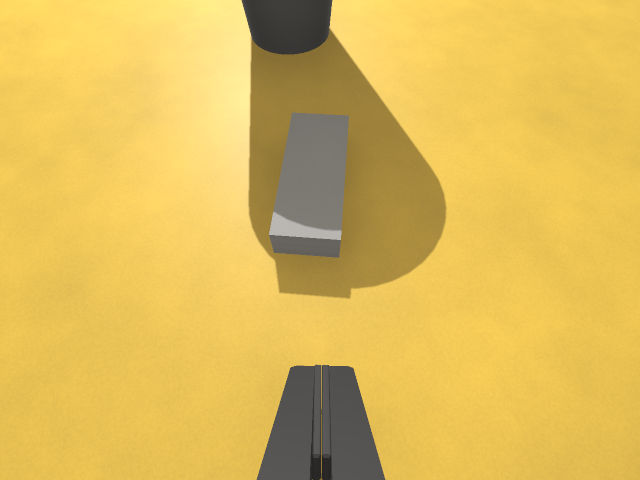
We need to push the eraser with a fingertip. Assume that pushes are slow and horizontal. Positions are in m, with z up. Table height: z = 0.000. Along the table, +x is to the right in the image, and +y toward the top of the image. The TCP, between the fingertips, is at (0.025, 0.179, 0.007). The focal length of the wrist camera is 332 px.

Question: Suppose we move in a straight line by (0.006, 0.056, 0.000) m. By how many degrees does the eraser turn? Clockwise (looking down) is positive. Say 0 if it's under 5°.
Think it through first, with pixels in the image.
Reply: The push goes from (321, 374) to (337, 210).
In the image, it goes mostly up.
The center of mass is at (313, 179).
The push's line passes right of the center of mass.
Pushing up, right of the center of mass, turns it counterclockwise.
Answer: -9

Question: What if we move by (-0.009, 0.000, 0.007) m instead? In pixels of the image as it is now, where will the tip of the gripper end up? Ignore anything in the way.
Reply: (287, 370)

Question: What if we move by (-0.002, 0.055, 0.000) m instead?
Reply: (316, 211)
